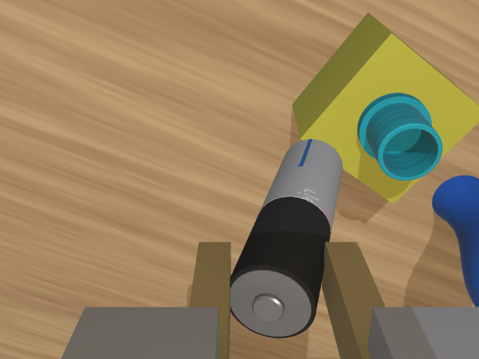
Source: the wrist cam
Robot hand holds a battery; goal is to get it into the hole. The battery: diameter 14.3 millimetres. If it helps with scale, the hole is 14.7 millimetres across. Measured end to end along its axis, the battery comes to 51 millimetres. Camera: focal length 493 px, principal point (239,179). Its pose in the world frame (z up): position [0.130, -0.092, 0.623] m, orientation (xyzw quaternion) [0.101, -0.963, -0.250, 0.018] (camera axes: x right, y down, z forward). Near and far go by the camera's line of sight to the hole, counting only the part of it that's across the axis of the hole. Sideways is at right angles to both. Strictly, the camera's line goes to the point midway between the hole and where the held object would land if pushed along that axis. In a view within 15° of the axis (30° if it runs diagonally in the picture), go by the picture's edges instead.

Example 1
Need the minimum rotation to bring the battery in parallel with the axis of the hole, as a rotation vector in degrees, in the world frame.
[2, -14, 0]
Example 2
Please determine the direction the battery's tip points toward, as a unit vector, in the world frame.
[-0.24, -0.03, -0.97]
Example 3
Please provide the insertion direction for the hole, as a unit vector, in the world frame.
[0.00, 0.00, -1.00]
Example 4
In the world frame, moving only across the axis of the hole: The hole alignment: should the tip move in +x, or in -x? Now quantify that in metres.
0.029 m -x
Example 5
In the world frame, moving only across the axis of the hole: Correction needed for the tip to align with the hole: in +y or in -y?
-y
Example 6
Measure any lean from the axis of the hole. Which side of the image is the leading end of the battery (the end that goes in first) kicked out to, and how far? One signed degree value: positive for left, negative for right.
-12°
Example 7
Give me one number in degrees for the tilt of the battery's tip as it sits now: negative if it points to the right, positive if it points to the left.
-12°
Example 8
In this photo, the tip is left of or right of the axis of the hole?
left
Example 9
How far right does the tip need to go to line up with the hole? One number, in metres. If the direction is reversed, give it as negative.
+0.023
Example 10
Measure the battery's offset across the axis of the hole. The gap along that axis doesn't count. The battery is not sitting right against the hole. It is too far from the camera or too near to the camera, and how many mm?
Too near to the camera, by 17 mm.
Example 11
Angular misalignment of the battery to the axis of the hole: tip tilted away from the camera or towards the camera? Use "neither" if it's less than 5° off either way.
away
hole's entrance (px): (410,153)
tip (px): (312,166)
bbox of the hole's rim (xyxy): [383, 128, 438, 177]
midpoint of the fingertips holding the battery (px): (276,261)
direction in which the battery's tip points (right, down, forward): [0.26, -0.45, 0.85]
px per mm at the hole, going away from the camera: 3.2
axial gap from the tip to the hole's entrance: 0.016 m
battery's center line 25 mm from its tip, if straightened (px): (327,225)
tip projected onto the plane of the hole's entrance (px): (306,139)
